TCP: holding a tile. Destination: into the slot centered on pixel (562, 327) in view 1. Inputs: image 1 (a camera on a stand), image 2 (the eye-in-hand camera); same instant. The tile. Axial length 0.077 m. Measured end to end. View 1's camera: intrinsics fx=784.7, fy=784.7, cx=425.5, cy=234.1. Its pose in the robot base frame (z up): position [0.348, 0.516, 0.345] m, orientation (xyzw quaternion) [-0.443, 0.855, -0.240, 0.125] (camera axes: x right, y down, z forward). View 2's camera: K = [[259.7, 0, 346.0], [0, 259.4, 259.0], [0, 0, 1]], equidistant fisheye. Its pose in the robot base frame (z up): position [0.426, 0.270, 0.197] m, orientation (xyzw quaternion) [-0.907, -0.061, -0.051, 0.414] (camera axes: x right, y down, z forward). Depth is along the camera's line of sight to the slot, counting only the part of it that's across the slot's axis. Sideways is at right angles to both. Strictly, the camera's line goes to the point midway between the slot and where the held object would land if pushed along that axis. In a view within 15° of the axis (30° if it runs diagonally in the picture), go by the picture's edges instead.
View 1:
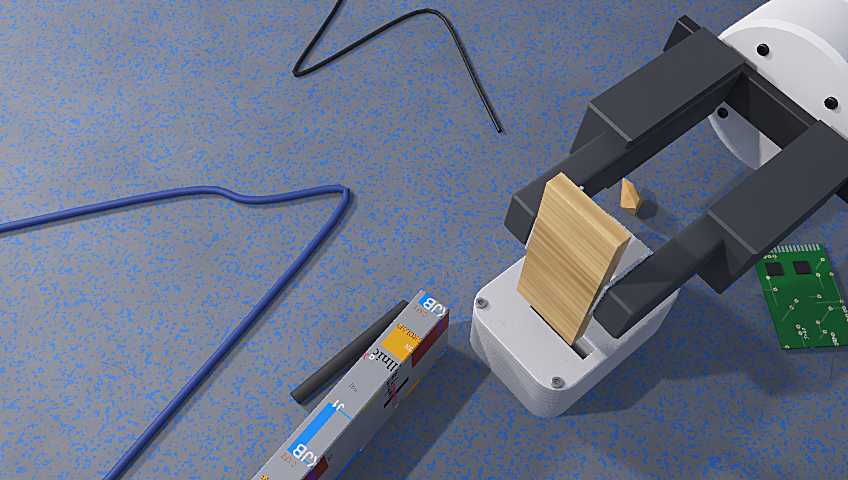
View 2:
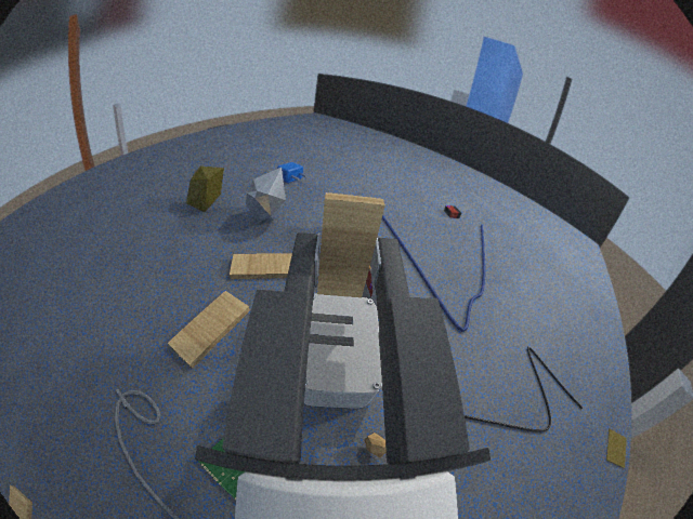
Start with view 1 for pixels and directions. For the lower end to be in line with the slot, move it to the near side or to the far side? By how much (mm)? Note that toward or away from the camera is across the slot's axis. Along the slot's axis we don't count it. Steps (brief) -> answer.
View 1: lower end at x=548, y=312, slot at x=562, y=327
View 2: lower end at x=339, y=292, slot at x=331, y=318
Let g be the gap along the axis, d the offset away from view 1's camera, and s the offset to the right in view 1
s ≈ -7.1 mm
In view 1 it looks 3.7 mm out along the axis: 0.44 g + 0.9 d + 0.02 s = 3.7
In view 2 it looks 19.6 mm out along the axis: 0.59 g - 0.66 d - 0.47 s = 19.6
Solving: g = 20.9 mm, d = -6.0 mm
Answer: Far side, 6.0 mm
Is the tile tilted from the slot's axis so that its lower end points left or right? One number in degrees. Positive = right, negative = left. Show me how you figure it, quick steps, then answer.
Lower end at x=548, y=312
50 mm back along its center line: x=572, y=250
If it were straight, that would be at x=567, y=250
The difference has a component of 4.5 px right
At about 2.9 px/mm, that's 4.5 / 2.9 = 1.6 mm
Its top leans asin(1.6 / 50) = 2° that way, so its lower end points left
Answer: -2
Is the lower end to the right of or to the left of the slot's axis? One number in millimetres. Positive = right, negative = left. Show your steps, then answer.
Lower end at x=548, y=312, slot at x=562, y=327
Gap along the axis ≈ 20.8 mm
Pushed straight in, it lands at x=542, y=333
Its miss has a component of 16.9 px left
Scale that way ≈ 2.37 px/mm
Offset = 16.9 / 2.37 = 7.1 mm
Answer: -7.1
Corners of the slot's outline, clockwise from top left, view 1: x=530, y=306, x=542, y=296, x=595, y=349, x=583, y=359
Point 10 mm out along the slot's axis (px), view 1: x=565, y=317
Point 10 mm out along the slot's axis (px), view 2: x=333, y=310
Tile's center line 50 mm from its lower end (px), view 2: x=348, y=238
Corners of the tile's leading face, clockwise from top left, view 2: x=318, y=287, x=361, y=290, x=361, y=298, x=317, y=294
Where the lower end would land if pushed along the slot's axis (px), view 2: x=336, y=310
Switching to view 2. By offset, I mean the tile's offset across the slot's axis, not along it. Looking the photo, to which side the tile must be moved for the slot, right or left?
Left
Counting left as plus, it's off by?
-2.2 mm
